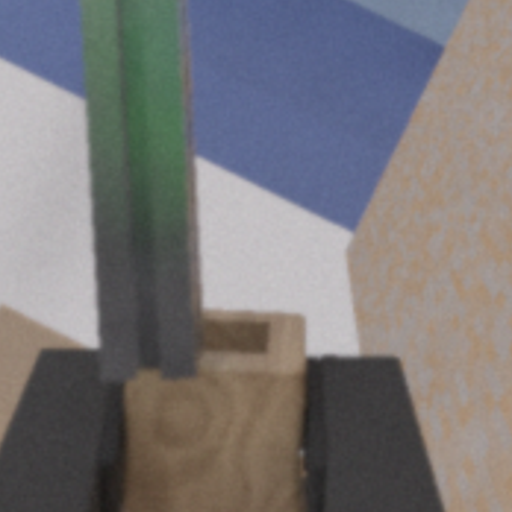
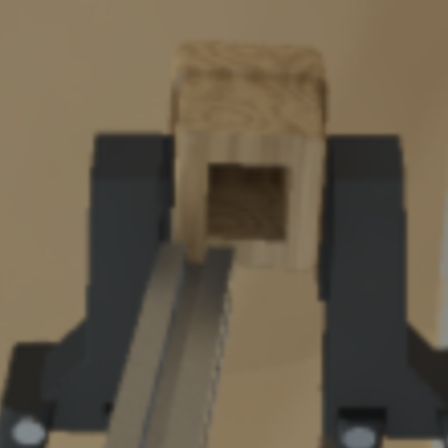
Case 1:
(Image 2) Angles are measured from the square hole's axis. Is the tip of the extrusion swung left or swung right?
It's swung right.
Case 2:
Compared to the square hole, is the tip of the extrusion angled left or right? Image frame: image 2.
Right.
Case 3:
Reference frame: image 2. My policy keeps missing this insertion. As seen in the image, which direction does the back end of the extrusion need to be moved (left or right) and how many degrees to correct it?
Right, 5 degrees
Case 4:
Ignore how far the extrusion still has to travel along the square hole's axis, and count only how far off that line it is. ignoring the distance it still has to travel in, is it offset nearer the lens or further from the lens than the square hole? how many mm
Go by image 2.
further from the lens, 10.9 mm
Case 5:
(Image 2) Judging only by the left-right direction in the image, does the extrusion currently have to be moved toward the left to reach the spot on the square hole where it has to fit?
No
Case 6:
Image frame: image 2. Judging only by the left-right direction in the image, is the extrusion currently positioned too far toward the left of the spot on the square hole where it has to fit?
Yes
